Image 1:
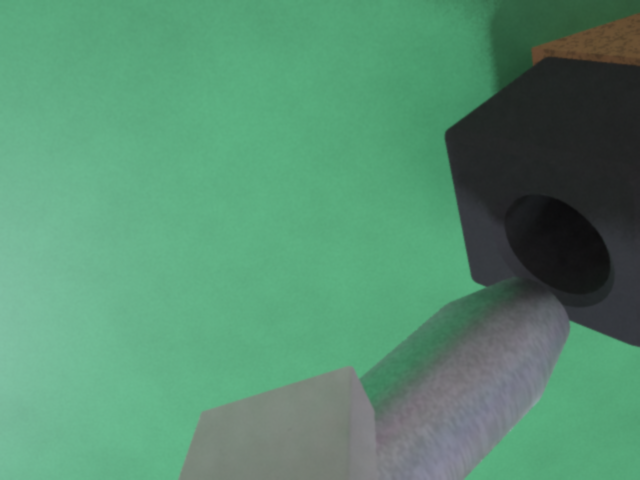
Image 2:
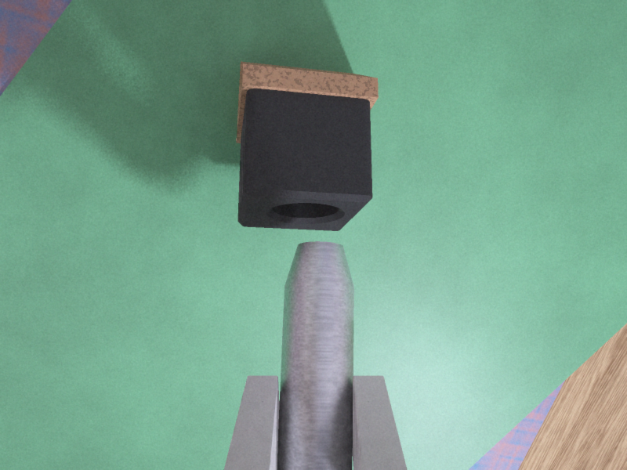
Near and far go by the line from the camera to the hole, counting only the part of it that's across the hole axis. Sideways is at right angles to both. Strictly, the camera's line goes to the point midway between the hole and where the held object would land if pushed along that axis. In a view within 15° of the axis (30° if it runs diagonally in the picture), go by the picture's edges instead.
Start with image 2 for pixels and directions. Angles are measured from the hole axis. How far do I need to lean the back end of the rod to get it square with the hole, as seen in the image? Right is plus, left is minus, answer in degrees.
2°

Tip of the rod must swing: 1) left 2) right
1

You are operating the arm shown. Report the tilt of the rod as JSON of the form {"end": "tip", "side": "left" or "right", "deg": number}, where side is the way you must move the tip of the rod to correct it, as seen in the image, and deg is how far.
{"end": "tip", "side": "left", "deg": 2}

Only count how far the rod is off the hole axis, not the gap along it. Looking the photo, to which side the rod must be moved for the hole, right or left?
Left

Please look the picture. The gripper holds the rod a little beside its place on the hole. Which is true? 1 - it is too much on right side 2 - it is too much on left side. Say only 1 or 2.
1

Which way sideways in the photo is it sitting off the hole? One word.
right

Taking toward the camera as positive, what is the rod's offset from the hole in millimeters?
3.2 mm

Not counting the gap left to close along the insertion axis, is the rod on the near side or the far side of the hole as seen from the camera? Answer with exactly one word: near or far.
near

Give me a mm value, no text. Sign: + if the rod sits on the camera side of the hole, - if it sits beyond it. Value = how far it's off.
3.2
